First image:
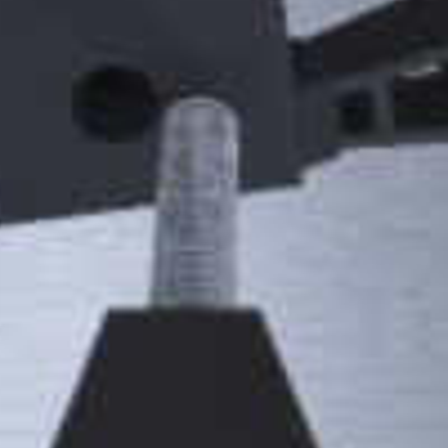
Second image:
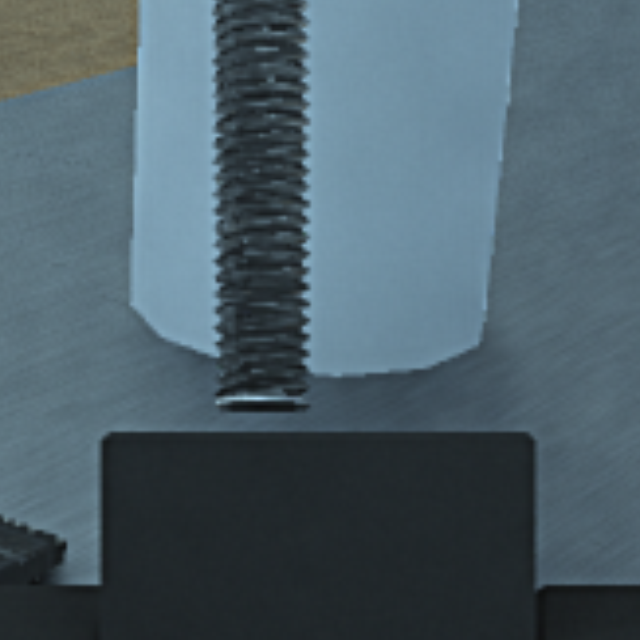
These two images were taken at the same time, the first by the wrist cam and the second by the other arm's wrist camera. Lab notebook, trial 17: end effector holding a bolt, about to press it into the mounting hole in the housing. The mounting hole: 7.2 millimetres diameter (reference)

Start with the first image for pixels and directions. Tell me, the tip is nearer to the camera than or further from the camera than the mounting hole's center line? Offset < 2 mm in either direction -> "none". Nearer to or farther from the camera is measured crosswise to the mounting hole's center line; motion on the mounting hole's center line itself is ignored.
none
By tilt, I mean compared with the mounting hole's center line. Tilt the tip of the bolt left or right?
Left
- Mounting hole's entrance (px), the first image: (115, 105)
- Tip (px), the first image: (200, 127)
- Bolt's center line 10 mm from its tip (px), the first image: (195, 224)
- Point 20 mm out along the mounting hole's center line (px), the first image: (99, 308)
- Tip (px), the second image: (262, 408)
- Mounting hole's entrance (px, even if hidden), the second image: (297, 445)
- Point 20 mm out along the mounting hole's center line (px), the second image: (296, 130)
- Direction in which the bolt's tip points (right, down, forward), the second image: [0.01, 1.00, -0.01]
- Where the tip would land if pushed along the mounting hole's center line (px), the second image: (262, 439)
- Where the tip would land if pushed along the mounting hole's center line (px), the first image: (200, 110)
